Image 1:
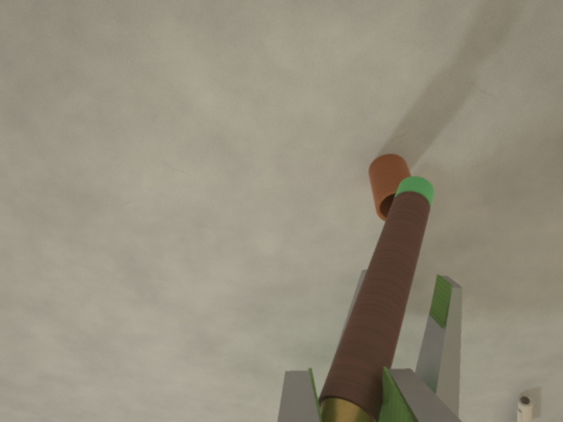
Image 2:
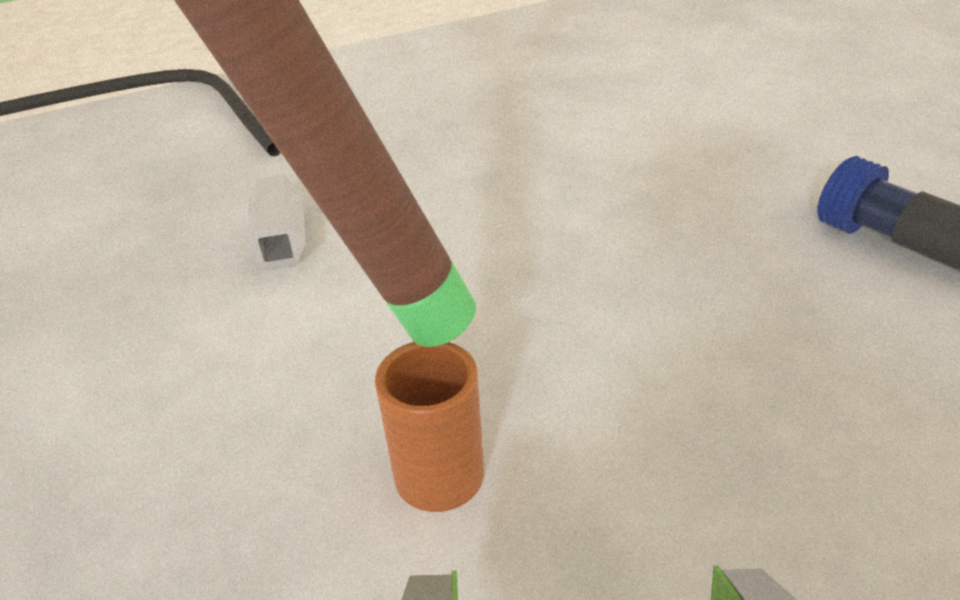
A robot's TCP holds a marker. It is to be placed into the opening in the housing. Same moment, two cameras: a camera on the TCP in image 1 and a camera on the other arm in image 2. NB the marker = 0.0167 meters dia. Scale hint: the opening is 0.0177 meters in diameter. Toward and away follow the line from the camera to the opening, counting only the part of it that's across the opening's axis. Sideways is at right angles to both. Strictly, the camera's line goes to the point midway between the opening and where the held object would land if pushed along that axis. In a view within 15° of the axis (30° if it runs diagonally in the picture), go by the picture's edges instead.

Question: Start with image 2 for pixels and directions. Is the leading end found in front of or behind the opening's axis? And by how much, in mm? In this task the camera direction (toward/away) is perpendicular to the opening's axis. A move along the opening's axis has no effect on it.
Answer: 13 mm behind
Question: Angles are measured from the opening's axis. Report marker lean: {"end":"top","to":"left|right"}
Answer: {"end":"top","to":"left"}
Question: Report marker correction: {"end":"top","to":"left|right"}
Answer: {"end":"top","to":"right"}
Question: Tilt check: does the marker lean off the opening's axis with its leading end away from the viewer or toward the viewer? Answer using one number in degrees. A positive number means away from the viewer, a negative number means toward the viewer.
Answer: 1
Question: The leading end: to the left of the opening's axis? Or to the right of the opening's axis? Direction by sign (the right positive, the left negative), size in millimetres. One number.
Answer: 5
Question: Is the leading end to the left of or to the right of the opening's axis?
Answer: Right
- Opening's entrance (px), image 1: (398, 207)
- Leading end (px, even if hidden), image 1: (416, 190)
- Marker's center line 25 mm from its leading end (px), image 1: (406, 220)
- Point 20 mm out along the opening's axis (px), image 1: (405, 233)
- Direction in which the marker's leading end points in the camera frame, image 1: [0.40, -0.56, 0.73]
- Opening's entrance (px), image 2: (426, 373)
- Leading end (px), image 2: (444, 320)
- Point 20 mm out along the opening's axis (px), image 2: (416, 300)
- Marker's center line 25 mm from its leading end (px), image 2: (392, 239)
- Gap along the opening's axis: 3 mm
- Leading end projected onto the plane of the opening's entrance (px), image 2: (444, 329)
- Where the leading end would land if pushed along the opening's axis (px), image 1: (414, 187)
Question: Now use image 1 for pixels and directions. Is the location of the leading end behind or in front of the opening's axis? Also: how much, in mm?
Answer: 9 mm in front
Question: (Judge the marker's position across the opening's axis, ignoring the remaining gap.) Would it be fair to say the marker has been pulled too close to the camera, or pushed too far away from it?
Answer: pulled
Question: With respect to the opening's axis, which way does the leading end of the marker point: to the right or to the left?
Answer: Right
